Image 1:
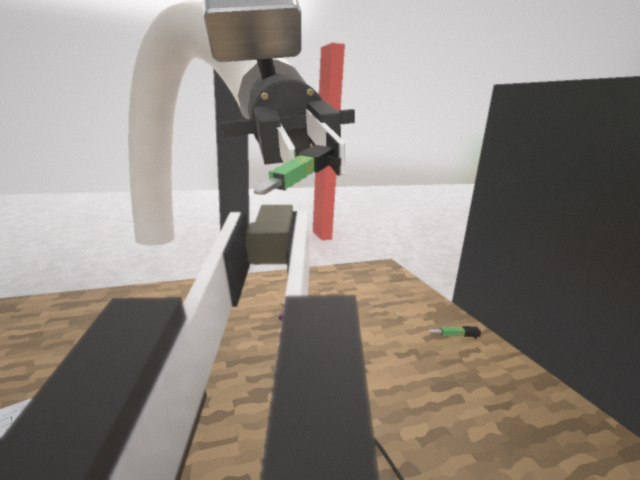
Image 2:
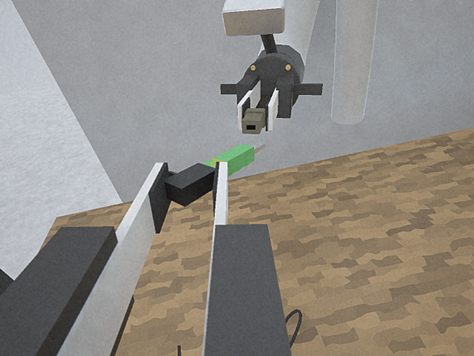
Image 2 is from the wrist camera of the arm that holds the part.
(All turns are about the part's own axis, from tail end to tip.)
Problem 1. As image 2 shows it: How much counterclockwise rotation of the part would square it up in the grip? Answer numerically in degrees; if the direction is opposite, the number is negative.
-4
